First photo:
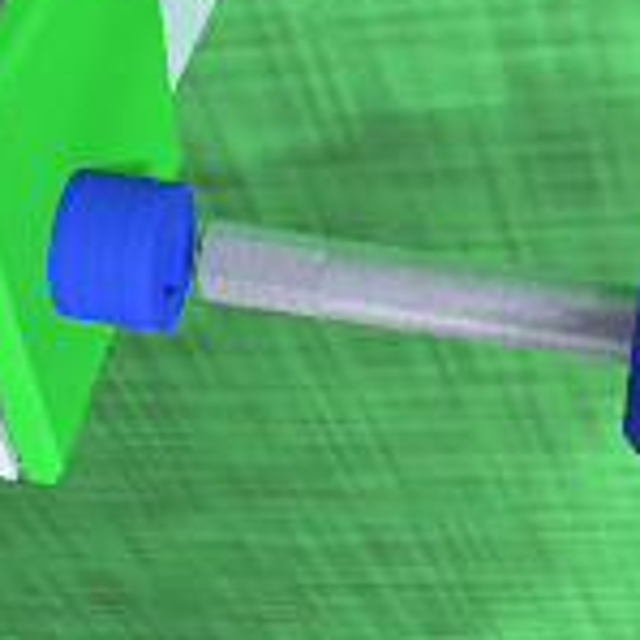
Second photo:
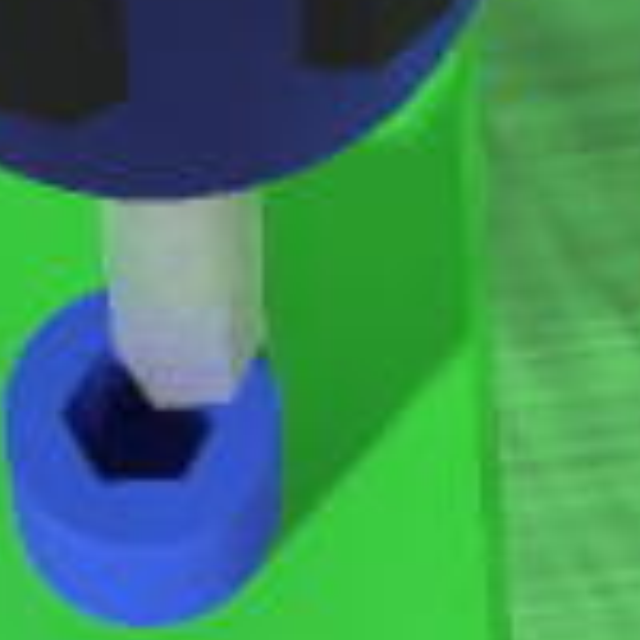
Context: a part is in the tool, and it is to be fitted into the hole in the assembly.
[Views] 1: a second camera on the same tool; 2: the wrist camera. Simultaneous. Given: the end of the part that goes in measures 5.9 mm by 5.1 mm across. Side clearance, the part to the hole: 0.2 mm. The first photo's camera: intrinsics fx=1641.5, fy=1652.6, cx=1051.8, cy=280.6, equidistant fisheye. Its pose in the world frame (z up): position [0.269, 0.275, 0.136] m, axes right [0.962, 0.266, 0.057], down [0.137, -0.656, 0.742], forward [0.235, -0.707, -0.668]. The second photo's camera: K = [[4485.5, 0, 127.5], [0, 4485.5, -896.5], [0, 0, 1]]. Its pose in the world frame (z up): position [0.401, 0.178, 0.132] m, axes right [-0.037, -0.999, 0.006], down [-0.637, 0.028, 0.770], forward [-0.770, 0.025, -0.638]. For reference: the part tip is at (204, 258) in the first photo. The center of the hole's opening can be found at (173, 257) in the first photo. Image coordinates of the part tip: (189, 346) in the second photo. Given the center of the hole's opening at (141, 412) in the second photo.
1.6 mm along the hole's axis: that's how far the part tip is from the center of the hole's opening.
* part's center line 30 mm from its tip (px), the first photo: (591, 317)
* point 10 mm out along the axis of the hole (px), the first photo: (300, 276)
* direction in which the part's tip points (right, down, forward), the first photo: [-0.96, -0.14, -0.23]
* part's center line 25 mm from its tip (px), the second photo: (169, 48)
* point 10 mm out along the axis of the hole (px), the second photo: (131, 302)
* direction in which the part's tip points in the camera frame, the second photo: [0.04, 0.63, 0.77]
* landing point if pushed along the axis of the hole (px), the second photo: (191, 363)
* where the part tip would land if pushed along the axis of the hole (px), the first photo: (184, 255)
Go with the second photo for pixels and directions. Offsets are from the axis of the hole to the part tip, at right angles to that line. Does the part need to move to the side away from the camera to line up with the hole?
No
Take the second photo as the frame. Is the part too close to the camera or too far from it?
Too far
